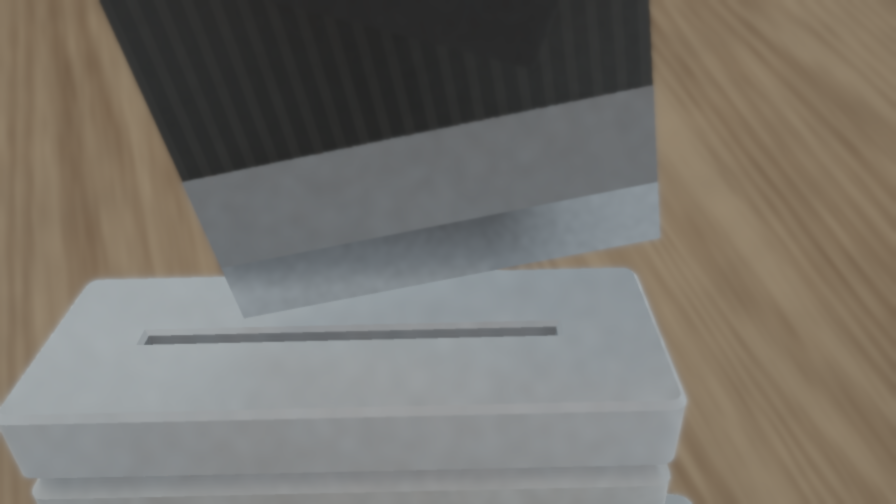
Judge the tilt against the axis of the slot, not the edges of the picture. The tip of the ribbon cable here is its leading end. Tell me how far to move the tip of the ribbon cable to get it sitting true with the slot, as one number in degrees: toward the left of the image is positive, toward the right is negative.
10°
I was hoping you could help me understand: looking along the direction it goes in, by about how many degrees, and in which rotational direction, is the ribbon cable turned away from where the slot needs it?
2° counterclockwise
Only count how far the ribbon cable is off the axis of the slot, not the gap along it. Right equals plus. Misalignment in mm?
6.4 mm
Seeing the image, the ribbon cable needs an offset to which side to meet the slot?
The left
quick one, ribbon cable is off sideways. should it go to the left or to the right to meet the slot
to the left
